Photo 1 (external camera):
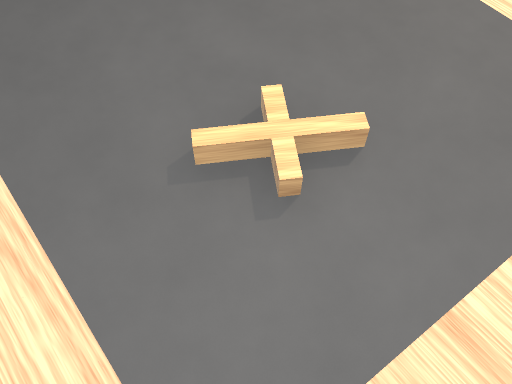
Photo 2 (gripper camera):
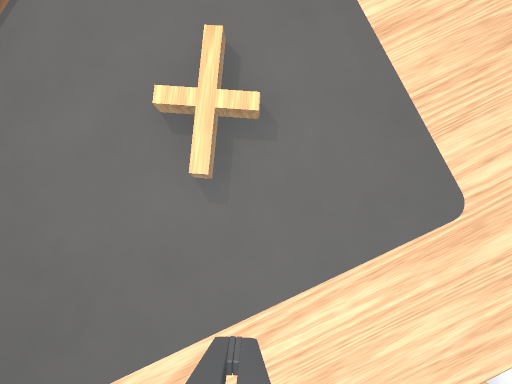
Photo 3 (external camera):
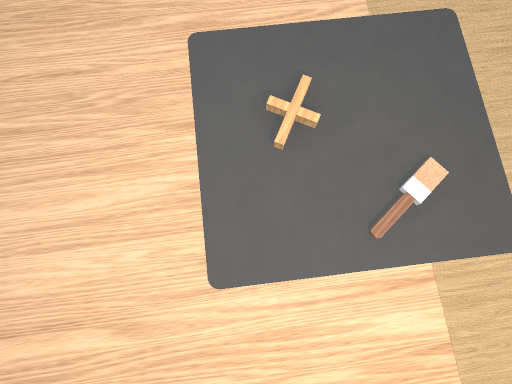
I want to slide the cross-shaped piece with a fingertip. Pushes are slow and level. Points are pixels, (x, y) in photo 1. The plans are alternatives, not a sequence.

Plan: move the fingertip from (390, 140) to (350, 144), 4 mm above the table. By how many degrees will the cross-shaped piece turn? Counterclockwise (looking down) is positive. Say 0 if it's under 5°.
0

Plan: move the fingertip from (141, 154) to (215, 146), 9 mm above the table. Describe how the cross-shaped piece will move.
It slides along with almost no turn.

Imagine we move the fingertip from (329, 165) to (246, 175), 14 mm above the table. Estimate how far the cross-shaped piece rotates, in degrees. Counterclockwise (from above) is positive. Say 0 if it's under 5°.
-41

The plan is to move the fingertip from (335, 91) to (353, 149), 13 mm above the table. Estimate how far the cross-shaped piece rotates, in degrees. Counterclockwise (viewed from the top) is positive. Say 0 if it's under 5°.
-30

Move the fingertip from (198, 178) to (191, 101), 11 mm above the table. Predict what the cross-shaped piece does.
It slides, and turns clockwise by about 30° (seen from above).

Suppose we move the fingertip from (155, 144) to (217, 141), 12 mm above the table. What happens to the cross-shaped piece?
It slides along with almost no turn.

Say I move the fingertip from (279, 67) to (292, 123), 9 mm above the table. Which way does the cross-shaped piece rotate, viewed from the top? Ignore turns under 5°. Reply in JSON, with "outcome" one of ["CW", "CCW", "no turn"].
{"outcome": "no turn"}

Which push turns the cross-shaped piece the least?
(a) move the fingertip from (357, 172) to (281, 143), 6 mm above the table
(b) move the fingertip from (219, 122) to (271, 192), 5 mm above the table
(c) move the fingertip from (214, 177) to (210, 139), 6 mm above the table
(a)

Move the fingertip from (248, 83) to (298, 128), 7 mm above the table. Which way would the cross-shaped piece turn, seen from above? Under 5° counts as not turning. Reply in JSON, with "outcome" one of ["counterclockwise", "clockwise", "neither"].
{"outcome": "clockwise"}
